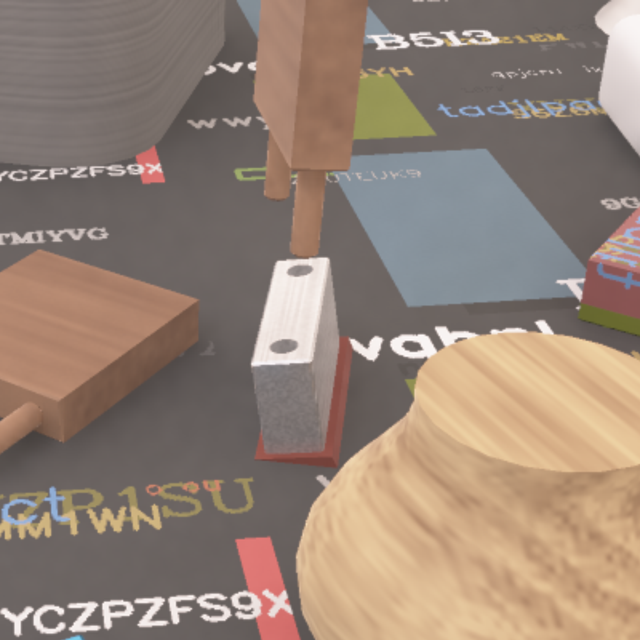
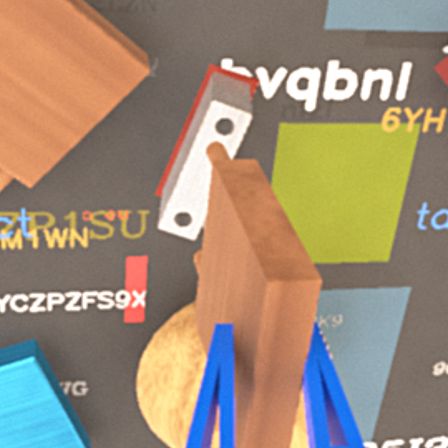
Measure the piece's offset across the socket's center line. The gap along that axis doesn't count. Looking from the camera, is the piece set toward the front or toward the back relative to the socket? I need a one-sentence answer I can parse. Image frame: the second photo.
It is set toward the front.
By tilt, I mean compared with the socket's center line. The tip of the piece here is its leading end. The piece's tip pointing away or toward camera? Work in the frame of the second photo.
away
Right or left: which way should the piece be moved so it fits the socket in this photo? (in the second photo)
left
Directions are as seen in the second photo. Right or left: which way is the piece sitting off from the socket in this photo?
right
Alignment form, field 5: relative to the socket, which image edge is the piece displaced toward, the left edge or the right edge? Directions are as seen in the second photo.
Right edge
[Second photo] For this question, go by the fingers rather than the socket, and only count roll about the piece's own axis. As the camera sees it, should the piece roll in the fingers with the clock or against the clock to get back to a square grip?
against the clock
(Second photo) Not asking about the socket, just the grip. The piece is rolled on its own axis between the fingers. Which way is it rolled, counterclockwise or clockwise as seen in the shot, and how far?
Clockwise, 8°
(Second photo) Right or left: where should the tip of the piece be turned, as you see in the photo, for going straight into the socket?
right
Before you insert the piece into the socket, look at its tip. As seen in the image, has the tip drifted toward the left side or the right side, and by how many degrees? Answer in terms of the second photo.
The left side, 13 degrees
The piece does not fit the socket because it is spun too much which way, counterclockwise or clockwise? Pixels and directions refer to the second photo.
counterclockwise
